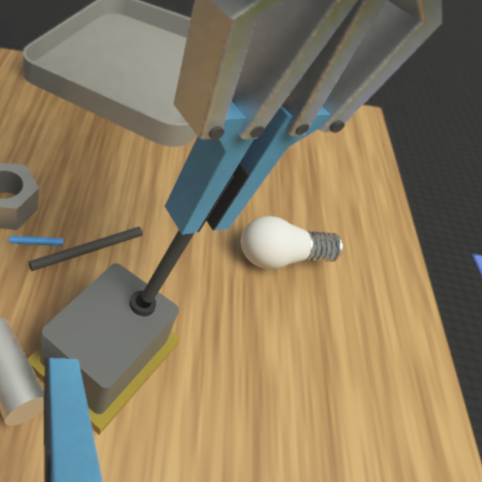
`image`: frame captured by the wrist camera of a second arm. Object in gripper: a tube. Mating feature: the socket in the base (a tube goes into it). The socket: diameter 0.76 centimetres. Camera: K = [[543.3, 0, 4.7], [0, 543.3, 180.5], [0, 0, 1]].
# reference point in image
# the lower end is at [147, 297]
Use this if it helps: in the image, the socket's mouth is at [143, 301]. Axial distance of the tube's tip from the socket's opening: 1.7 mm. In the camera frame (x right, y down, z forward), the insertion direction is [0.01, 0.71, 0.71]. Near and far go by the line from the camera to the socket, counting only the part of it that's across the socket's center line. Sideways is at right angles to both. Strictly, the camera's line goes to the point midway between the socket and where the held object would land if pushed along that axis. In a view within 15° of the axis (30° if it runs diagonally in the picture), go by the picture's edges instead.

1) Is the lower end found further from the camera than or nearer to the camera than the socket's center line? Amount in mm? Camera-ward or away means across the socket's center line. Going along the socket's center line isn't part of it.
2.0 mm further

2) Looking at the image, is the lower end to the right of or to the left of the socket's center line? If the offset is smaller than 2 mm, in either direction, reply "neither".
neither

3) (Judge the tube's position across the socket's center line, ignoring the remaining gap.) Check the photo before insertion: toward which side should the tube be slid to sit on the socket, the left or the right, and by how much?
The left, 1.2 mm

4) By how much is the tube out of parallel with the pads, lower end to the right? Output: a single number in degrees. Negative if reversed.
0

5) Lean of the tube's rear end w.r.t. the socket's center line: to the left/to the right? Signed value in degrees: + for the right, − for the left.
8

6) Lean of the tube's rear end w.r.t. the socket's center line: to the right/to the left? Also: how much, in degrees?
8° right

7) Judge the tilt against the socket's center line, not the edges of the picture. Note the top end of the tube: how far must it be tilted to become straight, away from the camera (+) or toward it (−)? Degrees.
-5°

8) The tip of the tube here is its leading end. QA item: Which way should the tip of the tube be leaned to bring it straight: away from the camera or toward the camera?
The tip should be leaned 5° away from the camera.
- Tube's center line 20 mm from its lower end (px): [162, 271]
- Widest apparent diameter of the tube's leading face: 14 px
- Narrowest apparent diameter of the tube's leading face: 10 px
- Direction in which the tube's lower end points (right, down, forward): [-0.16, 0.71, 0.69]
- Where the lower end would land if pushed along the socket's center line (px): [146, 298]
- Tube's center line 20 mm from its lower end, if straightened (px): [155, 272]
